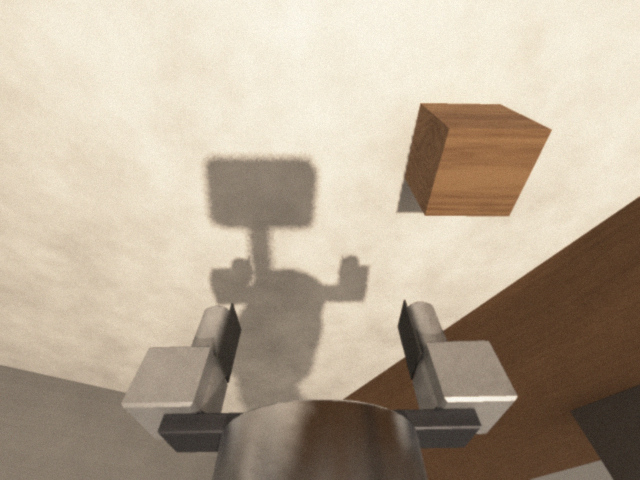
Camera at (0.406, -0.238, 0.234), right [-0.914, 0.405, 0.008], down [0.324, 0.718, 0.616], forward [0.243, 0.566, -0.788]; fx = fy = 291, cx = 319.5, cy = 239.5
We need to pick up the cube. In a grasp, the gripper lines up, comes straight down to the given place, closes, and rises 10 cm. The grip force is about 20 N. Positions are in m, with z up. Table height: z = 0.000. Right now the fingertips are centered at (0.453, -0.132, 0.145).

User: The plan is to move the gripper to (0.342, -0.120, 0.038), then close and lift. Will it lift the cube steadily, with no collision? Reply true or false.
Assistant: true

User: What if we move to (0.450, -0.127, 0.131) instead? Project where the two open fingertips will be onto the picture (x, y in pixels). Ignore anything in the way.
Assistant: (253, 298) and (401, 295)

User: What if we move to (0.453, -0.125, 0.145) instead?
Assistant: (246, 325) and (403, 322)
